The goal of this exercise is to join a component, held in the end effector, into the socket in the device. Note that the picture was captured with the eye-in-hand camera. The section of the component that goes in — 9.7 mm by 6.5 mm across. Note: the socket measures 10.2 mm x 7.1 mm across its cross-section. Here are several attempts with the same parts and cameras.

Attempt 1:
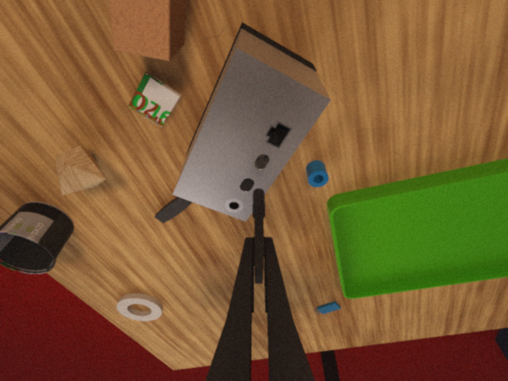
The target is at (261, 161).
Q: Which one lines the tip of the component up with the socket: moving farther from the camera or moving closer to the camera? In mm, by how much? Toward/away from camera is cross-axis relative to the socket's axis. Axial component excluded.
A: 14.1 mm closer
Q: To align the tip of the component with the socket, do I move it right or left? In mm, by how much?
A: 2.1 mm right
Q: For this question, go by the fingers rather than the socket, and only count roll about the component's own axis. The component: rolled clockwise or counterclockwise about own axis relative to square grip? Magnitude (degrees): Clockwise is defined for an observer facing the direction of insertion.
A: 1° clockwise
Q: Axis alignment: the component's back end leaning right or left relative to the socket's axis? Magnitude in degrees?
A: 0°
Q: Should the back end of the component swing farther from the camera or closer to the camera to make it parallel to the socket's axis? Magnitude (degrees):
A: 0°
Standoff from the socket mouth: 12.0 mm

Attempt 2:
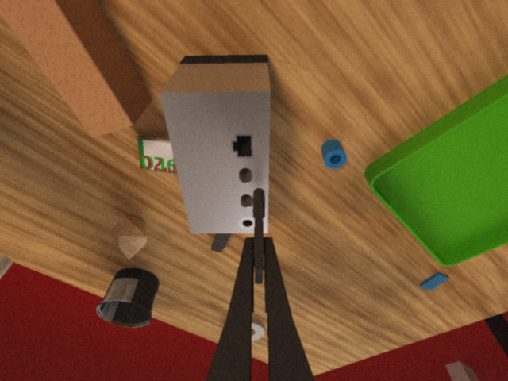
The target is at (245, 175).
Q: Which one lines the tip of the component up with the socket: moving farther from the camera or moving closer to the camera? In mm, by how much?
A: 9.1 mm closer
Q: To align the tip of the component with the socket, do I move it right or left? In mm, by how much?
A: 7.7 mm left
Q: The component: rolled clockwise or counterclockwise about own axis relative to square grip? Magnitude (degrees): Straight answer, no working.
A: 0°
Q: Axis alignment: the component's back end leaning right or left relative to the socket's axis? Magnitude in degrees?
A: 0°
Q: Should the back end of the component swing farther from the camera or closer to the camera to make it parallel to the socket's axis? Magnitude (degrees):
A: 0°
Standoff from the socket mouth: 4.9 mm

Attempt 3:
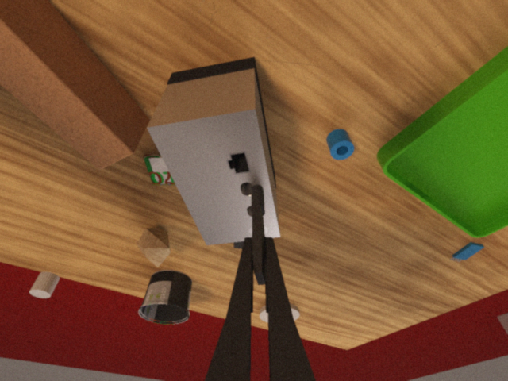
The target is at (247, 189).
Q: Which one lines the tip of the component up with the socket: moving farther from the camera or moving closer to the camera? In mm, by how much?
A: 0.7 mm closer
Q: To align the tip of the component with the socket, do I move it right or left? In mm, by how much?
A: 5.8 mm left
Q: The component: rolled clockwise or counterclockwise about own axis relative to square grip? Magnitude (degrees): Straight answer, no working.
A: 9° counterclockwise
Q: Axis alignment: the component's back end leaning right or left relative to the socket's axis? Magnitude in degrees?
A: 0°
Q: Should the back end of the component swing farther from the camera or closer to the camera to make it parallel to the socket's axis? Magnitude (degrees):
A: 0°
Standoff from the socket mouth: 0.4 mm

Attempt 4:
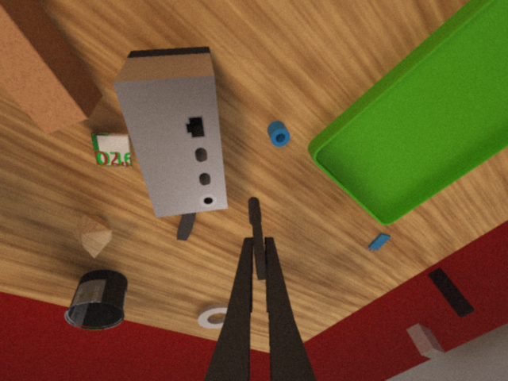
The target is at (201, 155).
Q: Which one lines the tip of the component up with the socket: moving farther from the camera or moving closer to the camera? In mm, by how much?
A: 16.9 mm closer
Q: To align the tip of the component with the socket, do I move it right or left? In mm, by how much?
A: 25.8 mm left
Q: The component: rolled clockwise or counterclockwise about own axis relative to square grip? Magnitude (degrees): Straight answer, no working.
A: 1° counterclockwise
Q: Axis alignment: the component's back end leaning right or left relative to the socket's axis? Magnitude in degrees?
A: 5° left
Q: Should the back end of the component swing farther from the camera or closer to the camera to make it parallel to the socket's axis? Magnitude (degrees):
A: 11° farther
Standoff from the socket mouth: 33.1 mm

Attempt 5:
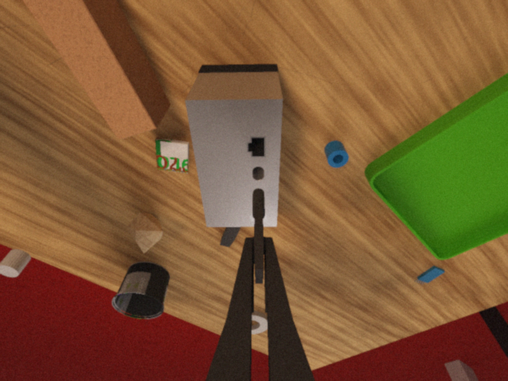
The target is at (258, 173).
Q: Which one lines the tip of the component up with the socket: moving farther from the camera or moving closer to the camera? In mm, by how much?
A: 0.0 mm
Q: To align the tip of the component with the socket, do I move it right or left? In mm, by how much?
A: 0.0 mm
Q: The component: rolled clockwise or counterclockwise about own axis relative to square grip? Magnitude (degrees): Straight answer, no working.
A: 0°
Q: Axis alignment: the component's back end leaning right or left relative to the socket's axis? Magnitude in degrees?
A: 0°
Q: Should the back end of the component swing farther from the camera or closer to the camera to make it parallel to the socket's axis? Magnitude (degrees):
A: 0°
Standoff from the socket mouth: 20.3 mm
